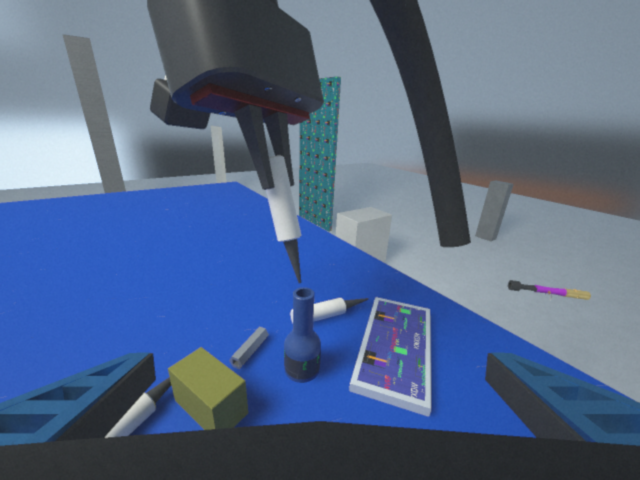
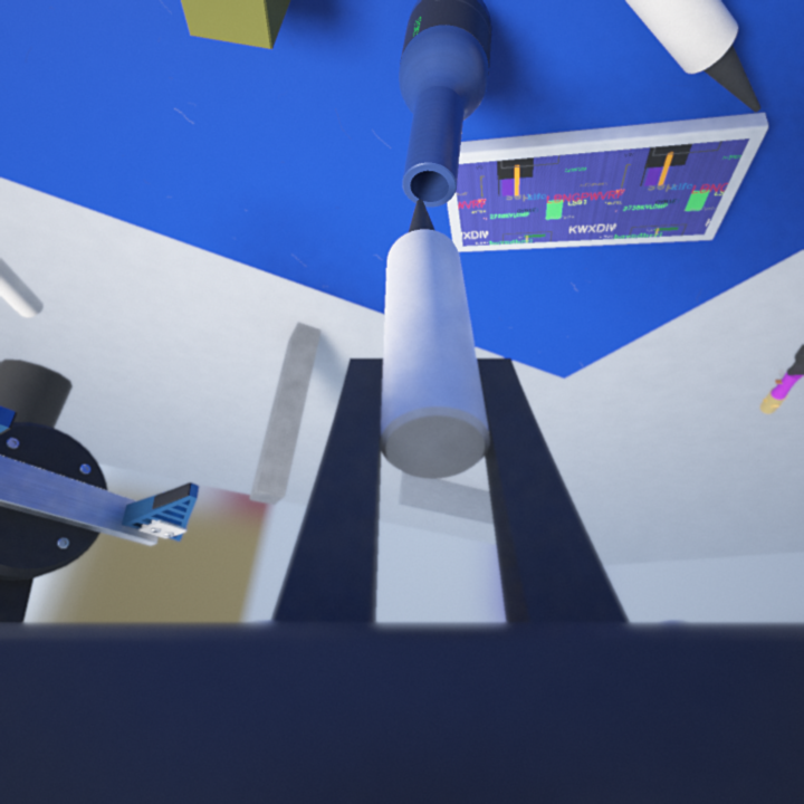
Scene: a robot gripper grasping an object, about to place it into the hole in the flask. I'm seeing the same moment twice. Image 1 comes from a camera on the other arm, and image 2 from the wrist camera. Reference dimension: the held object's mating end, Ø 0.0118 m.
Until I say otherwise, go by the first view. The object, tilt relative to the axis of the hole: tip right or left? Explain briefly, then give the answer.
Tip at (300, 282)
50 mm back along its center line: (285, 221)
If it were straight, that would be at (300, 223)
The difference has a component of 15.8 px left
At about 1.34 px/mm, that's 15.8 / 1.34 = 11.8 mm
Its tail end leans asin(11.8 / 50) = 14° that way, so its tip points right
Final answer: right
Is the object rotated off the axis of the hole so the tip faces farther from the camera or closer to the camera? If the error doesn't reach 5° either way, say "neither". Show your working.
If it were straight, the object would be seen about 58° from end-on
It's seen about 75° from end-on
Its tail end leans 75 - 58 = 17° farther from the camera, so its tip points closer to the camera
Final answer: closer
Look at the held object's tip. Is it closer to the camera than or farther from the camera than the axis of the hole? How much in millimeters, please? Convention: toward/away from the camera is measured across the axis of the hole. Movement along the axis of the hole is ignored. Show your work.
The first view: tip at (300, 282), hole at (303, 292)
The second view: tip at (420, 203), hole at (429, 186)
Let g be the gap along the axis, d the offset away from the first view's camera, and s the offset to the right in the first view
s ≈ -3.1 mm
In the first view it looks 7.8 mm out along the axis: 0.83 g + 0.56 d = 7.8
In the second view it looks 4.9 mm out along the axis: 0.67 g - 0.44 d + 0.6 s = 4.9
Solving: g = 9.7 mm, d = -0.5 mm
Final answer: closer, 0.5 mm
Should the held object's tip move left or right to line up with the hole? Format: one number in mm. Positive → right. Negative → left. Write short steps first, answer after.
Tip at (300, 282), hole at (303, 292)
Gap along the axis ≈ 9.7 mm
Pushed straight in, it lands at (299, 293)
Its miss has a component of 3.8 px left
Scale that way ≈ 1.24 px/mm
Offset = 3.8 / 1.24 = 3.1 mm
Final answer: 3.1
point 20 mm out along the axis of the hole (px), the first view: (304, 271)
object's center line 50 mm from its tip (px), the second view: (425, 292)
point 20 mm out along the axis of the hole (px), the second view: (423, 234)
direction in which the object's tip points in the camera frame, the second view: [0.00, -0.71, 0.71]
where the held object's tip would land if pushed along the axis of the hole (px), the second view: (423, 180)
